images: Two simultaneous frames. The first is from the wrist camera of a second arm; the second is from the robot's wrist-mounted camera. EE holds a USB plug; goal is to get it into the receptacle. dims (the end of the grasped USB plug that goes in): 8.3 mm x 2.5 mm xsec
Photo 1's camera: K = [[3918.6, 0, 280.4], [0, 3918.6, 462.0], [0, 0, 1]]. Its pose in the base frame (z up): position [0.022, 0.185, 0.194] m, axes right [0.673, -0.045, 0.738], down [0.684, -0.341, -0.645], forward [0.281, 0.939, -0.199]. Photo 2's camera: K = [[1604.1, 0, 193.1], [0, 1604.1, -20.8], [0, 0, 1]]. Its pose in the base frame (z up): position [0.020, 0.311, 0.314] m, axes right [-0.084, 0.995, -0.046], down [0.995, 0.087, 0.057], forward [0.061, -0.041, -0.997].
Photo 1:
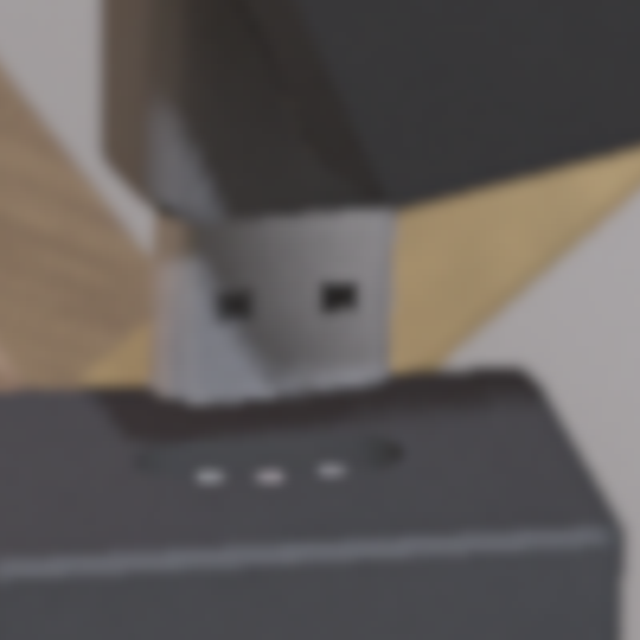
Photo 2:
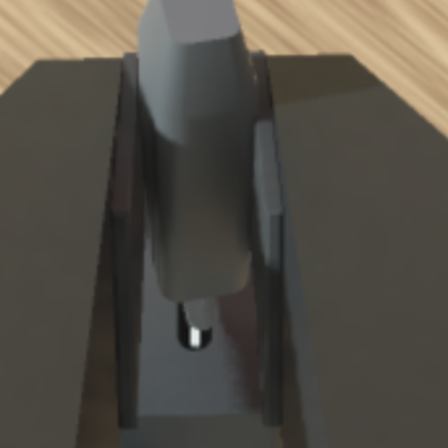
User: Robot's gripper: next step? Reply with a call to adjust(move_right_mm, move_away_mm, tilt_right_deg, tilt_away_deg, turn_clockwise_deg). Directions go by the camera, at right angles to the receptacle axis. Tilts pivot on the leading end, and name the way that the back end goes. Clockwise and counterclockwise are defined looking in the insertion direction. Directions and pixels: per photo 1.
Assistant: adjust(0.0, 0.0, -2, -1, 12)
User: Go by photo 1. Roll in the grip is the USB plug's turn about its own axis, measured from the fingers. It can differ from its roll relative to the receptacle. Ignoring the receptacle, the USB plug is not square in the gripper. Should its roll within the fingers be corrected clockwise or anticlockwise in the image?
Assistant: Clockwise
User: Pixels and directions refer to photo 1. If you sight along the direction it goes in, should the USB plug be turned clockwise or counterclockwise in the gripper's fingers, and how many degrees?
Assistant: Clockwise, 12 degrees
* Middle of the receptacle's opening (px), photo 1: [269, 456]
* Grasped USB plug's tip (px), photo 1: [269, 384]
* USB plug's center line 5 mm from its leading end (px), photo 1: [274, 240]
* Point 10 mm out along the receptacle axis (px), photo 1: [270, 171]
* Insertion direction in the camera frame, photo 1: [0.00, 0.92, 0.38]
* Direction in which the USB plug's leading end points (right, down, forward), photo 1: [-0.03, 0.93, 0.36]
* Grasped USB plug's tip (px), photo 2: [194, 292]
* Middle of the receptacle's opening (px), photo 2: [194, 307]
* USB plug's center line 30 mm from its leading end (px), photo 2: [196, 85]
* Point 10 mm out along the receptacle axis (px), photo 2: [193, 244]
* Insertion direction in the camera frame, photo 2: [0.01, 0.70, 0.72]
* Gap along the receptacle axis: 2.6 mm
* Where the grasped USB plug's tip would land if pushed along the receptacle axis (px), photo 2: [194, 307]
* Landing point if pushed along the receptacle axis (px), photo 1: [269, 456]
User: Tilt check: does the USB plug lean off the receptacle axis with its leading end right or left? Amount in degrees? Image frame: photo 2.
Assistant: Left, 1 degree
